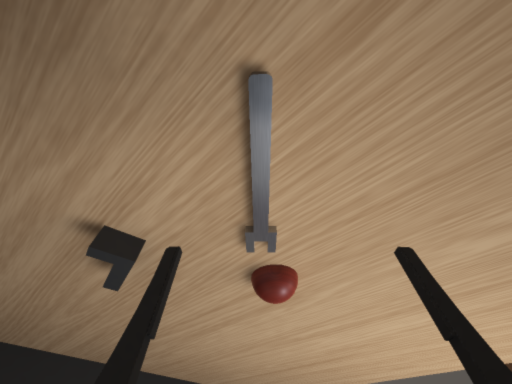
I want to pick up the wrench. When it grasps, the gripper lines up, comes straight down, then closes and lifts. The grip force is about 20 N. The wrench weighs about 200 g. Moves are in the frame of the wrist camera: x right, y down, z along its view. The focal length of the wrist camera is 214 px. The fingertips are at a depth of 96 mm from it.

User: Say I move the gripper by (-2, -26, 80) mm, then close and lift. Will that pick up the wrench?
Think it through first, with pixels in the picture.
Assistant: Open fingertips: (212, 192) and (329, 191)
Their height above the table: 16 mm
Way in: clear.
Between the pads: nothing. They close 7 mm short of it.
Answer: No.

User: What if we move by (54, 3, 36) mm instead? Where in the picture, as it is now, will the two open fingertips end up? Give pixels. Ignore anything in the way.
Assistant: (288, 239) and (444, 239)
